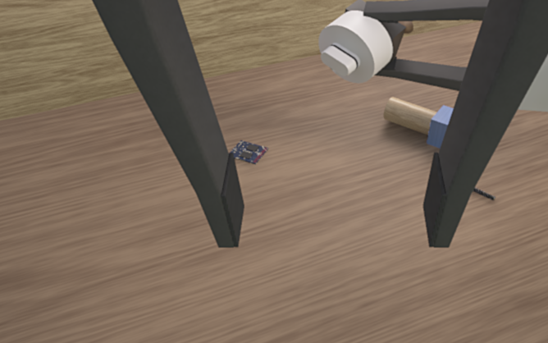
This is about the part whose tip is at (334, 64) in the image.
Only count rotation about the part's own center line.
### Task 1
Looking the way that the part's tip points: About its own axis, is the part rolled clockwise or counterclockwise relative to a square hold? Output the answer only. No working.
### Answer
Counterclockwise
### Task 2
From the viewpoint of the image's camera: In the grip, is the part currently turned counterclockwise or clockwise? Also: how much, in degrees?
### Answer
Clockwise, 14.9 deg
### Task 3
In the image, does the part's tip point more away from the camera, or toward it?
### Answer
Toward
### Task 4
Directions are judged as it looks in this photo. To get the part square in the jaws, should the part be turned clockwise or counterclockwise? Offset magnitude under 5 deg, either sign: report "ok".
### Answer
Counterclockwise
